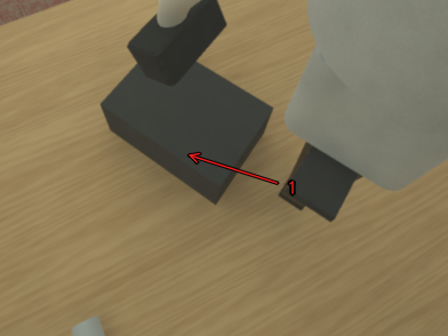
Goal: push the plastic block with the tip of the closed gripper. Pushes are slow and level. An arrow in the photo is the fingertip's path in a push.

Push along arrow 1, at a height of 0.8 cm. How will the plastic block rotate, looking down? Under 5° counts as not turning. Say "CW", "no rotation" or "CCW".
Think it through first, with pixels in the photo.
The push goes from [277, 183] to [189, 155].
In the photo, it goes mostly left.
The center of mass is at [186, 119]. Projected to the push's height, it's at [186, 127].
The push's line passes below the center of mass.
Pushing left, below the center of mass, turns it clockwise.
Answer: CW
